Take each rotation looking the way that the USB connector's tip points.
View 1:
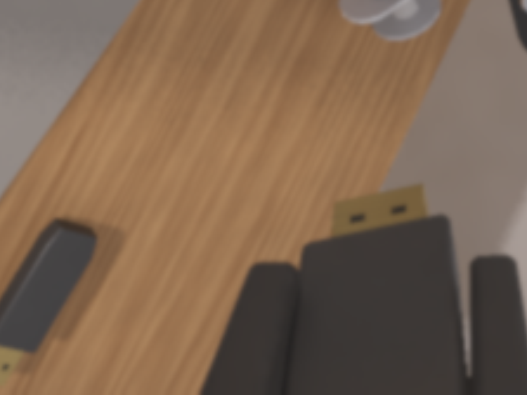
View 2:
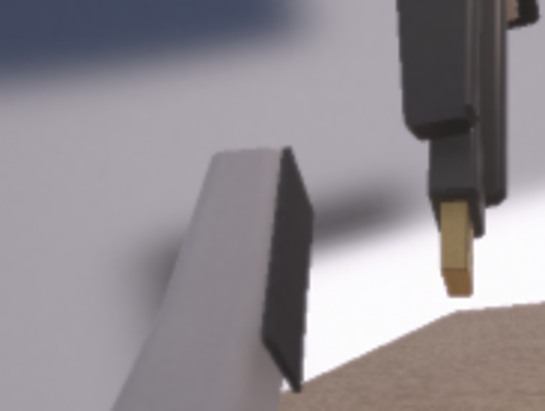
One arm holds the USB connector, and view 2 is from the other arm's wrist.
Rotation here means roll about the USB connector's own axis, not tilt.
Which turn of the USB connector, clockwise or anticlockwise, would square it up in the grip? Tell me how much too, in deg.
clockwise, 9°
